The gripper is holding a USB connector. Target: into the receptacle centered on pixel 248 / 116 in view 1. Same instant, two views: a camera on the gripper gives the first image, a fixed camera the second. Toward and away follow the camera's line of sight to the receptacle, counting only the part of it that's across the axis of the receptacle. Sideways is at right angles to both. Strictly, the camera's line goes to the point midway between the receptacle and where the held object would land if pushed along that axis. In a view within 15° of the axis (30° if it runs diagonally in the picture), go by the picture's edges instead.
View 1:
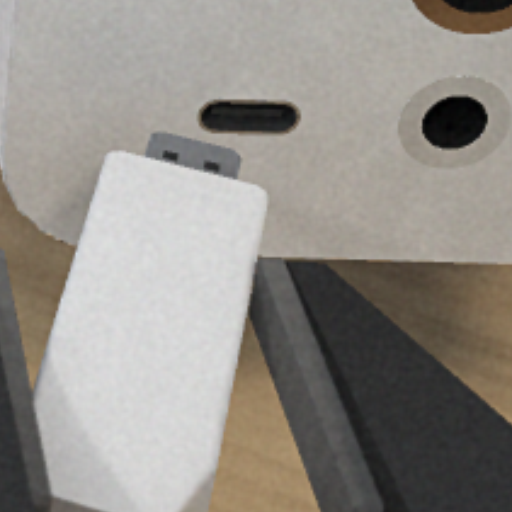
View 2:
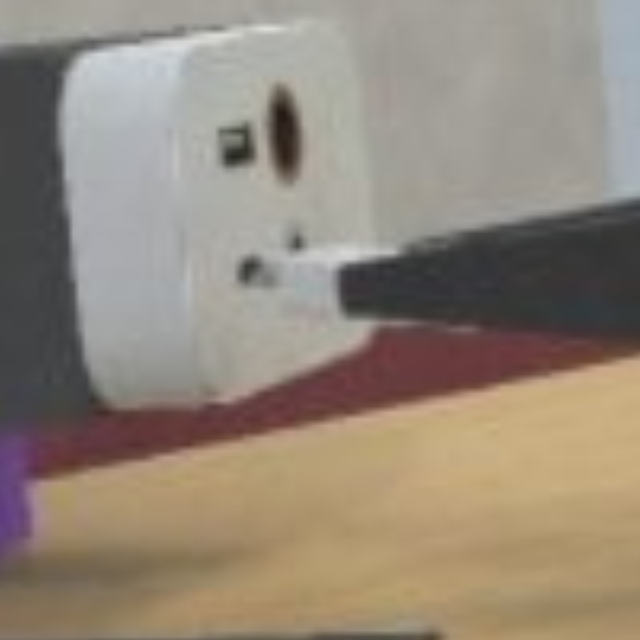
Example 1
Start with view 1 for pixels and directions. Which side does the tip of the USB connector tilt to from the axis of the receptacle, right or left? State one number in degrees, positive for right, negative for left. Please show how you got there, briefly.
Tip at [195, 149]
30 mm back along its center line: [135, 385]
If it were straight, that would be at [280, 380]
The difference has a component of 138.1 px left
At about 13.01 px/mm, that's 138.1 / 13.01 = 10.6 mm
Its tail end leans asin(10.6 / 30) = 21° that way, so its tip points right
=> 21
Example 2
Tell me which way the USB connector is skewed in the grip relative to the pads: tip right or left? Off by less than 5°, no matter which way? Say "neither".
Right
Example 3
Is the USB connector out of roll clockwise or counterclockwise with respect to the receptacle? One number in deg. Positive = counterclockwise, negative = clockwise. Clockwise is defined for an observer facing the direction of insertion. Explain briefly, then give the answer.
Across its tip, its midline runs from [150, 137] to [240, 160]
Matched to the receptacle, that would run from [150, 138] to [240, 160]
So it's rolled about 0°
=> 0
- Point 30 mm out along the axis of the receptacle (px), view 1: [341, 335]
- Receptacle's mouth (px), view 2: [249, 270]
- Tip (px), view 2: [269, 275]
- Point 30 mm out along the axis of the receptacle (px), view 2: [459, 256]
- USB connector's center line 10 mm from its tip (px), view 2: [326, 280]
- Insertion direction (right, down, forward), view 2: [-0.93, 0.10, 0.36]
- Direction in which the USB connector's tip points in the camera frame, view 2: [-0.75, 0.00, 0.67]
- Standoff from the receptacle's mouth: 5.1 mm
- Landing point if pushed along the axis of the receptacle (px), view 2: [234, 277]
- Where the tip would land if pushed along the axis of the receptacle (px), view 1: [183, 116]
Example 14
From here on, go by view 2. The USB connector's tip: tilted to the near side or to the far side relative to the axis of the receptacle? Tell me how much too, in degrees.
Far side, 20°
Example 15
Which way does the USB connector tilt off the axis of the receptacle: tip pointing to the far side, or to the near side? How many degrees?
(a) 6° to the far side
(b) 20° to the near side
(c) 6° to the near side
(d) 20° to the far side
d
